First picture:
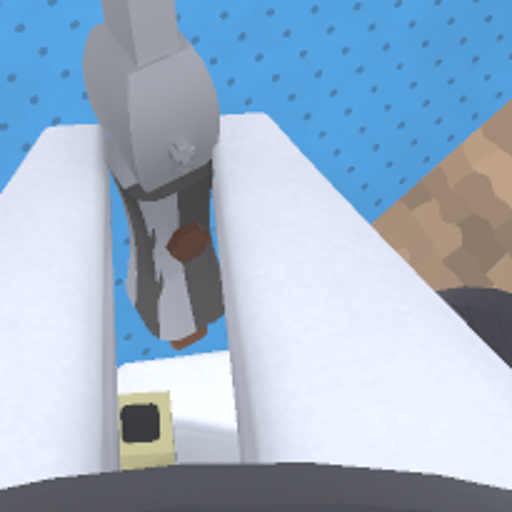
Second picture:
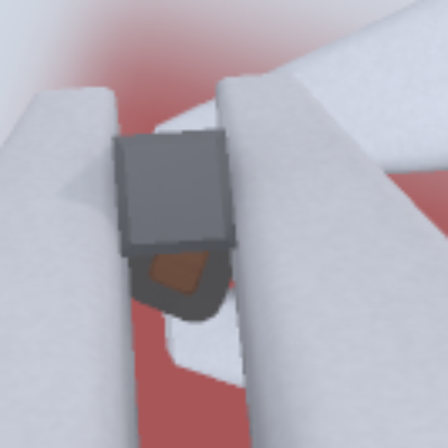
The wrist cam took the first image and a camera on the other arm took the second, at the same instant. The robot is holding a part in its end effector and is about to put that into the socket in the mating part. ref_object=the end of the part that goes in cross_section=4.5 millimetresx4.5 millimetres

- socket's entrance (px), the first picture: [140, 422]
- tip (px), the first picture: [183, 330]
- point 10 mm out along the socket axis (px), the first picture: [134, 372]
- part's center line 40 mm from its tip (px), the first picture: [147, 75]
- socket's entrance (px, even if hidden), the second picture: [173, 191]
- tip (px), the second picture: [178, 263]
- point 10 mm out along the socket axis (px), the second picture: [173, 191]
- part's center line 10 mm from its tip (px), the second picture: [179, 254]
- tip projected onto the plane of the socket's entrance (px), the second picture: [179, 273]
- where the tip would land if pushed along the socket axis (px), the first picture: [190, 418]

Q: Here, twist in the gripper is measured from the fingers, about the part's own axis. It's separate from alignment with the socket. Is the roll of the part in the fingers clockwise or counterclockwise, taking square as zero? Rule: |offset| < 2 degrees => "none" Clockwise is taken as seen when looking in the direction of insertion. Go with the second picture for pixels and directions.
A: counterclockwise

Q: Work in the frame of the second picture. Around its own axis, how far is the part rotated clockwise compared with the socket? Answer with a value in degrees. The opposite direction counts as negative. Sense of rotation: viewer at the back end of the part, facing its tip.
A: -25

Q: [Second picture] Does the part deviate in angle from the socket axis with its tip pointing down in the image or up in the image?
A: down

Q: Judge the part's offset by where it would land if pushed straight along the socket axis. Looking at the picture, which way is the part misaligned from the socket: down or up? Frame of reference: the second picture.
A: Down

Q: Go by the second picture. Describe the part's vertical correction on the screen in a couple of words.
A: Move it up

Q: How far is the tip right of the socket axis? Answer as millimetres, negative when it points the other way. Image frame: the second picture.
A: 0

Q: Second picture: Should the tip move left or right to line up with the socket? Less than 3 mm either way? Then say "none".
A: none
